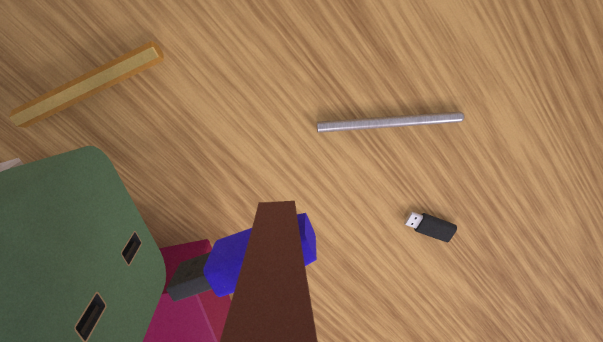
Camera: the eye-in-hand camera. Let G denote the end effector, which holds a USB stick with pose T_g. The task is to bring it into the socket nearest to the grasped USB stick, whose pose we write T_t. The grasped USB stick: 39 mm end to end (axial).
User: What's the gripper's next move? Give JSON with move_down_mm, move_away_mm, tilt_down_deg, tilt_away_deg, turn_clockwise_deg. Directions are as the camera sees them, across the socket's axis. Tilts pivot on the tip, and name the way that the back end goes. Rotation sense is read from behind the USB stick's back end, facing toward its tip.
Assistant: {"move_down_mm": 3.1, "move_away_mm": -1.5, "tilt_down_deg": 4, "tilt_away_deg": 5, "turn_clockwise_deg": -5}

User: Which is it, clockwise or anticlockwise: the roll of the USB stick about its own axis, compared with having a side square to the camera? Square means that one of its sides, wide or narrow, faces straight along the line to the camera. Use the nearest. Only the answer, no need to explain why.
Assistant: anticlockwise

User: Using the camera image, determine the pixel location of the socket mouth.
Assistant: (91, 316)

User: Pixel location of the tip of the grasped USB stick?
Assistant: (176, 281)

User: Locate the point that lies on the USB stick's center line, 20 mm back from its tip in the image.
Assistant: (243, 258)

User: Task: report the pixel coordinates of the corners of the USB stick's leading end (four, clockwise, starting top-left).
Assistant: (179, 262), (187, 274), (173, 302), (165, 289)

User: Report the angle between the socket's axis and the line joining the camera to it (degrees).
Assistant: 54.3

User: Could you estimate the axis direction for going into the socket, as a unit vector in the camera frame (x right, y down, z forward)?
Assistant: [-0.96, 0.27, 0.06]

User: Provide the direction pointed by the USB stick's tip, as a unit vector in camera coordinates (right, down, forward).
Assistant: [-0.93, 0.34, 0.13]

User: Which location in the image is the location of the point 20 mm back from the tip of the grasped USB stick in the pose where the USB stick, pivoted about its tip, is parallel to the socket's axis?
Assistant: (247, 262)

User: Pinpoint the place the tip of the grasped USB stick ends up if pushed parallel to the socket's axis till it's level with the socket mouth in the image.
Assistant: (93, 303)
